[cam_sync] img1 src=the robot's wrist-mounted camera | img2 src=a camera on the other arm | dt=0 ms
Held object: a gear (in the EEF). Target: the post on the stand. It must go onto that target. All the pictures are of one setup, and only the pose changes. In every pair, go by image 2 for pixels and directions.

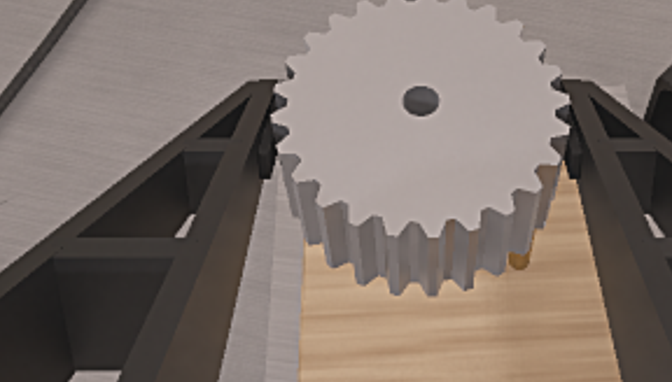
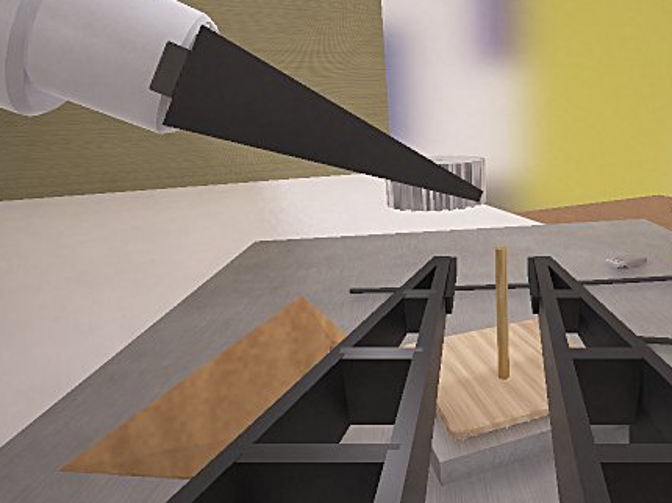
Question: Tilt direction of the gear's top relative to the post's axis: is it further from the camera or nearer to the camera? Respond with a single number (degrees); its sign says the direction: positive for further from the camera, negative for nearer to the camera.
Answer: 0.0
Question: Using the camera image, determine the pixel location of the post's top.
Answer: (500, 248)
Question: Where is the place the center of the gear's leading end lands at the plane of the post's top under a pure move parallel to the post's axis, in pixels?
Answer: (439, 241)

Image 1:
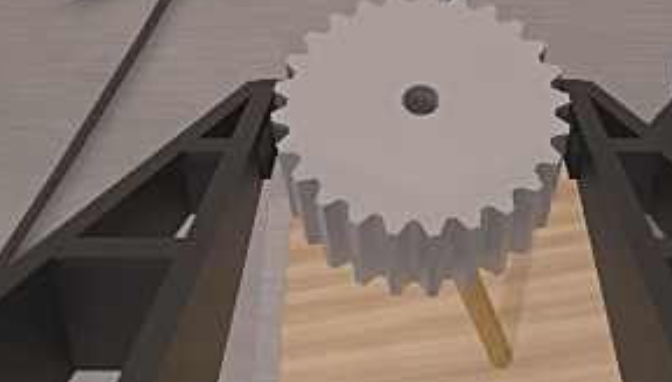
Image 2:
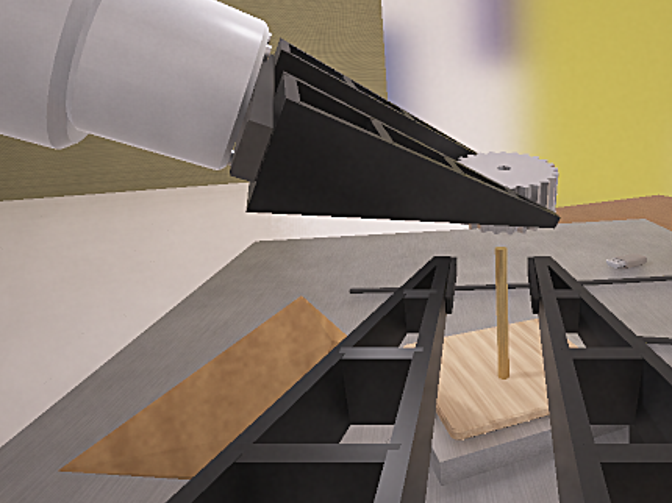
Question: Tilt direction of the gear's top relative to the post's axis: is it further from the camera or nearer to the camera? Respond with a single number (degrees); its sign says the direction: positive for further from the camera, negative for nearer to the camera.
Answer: -13.5
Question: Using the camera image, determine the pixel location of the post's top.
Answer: (500, 248)
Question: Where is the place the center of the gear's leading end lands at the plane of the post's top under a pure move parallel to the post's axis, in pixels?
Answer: (503, 247)

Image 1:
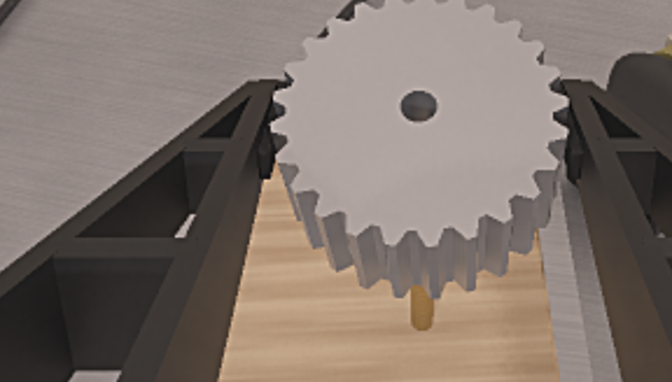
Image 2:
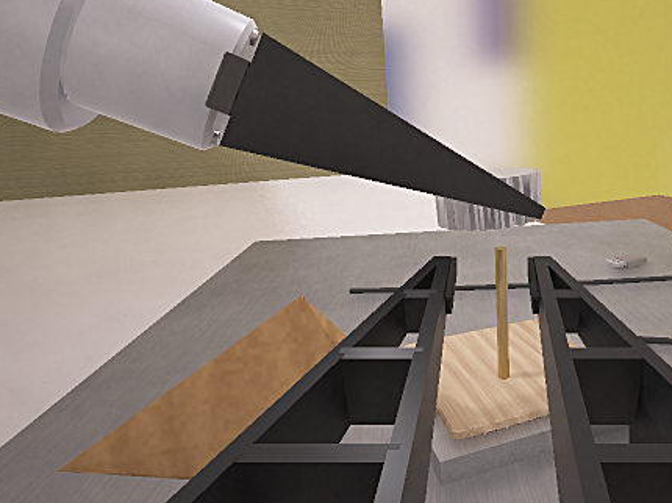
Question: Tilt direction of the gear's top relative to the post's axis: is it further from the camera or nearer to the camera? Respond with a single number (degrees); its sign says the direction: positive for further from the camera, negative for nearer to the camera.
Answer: 1.0
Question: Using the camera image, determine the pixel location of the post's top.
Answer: (500, 248)
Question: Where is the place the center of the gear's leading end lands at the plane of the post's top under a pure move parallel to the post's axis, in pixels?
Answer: (491, 249)
